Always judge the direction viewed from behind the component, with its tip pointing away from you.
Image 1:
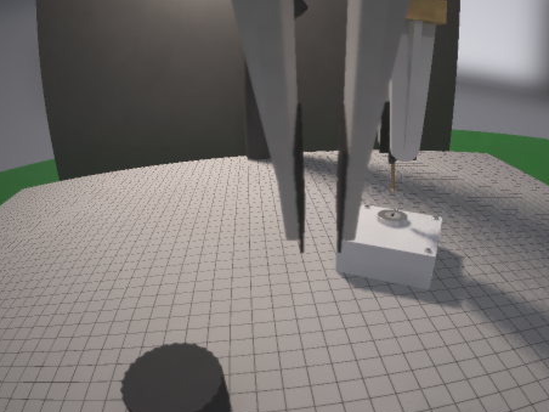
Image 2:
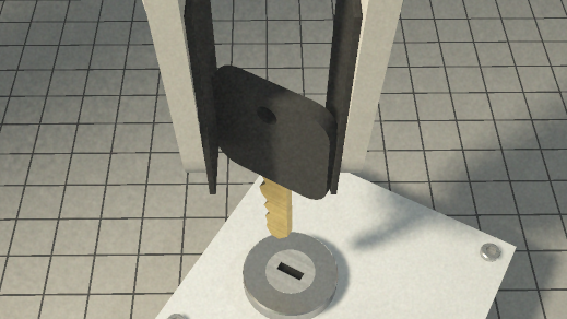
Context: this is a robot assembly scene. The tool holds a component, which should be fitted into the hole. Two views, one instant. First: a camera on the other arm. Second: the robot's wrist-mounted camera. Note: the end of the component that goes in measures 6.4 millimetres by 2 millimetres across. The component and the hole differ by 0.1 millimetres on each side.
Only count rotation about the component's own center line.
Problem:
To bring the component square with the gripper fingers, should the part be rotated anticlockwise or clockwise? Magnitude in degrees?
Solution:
Anticlockwise, 31°
